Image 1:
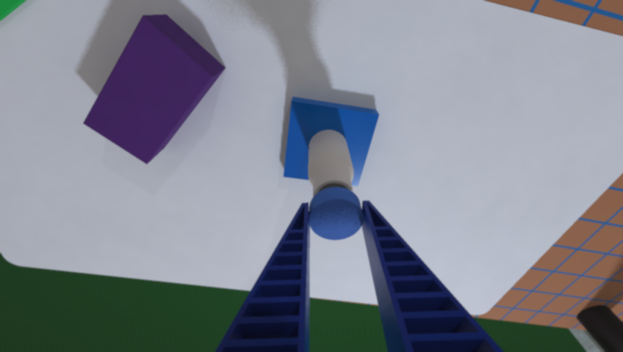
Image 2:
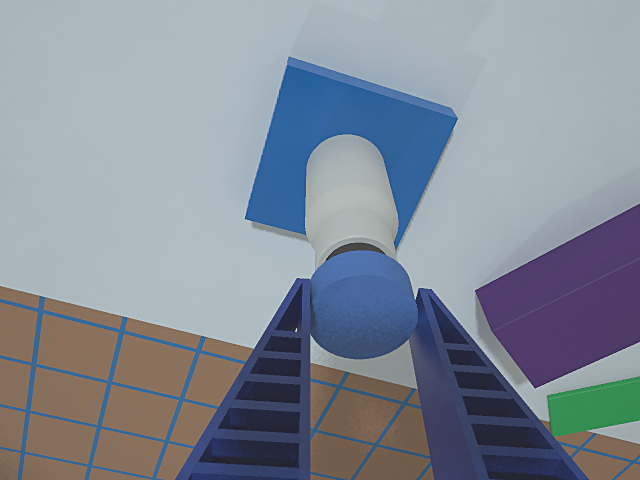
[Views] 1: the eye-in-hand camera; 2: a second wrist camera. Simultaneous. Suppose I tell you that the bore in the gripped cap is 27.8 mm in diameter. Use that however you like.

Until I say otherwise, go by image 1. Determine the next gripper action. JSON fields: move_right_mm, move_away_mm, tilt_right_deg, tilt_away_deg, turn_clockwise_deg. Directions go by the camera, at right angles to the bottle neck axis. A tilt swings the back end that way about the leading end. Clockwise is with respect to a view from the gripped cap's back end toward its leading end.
{"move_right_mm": -0.1, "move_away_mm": 0.0, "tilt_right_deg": 0, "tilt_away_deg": 0, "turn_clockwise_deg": 0}
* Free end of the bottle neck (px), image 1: (333, 196)
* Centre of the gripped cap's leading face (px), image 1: (334, 207)
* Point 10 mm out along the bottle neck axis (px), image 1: (334, 206)
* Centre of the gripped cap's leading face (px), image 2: (359, 292)
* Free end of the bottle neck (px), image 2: (356, 271)
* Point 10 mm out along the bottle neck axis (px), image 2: (359, 291)
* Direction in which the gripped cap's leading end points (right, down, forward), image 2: [-0.01, -0.55, 0.84]
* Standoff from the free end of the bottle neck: 1.08 cm
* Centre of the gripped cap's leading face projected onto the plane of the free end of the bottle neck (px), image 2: (356, 271)
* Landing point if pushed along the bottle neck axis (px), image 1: (333, 196)

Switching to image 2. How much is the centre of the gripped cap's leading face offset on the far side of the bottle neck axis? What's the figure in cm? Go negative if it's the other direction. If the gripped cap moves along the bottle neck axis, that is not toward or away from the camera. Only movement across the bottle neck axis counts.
0.00
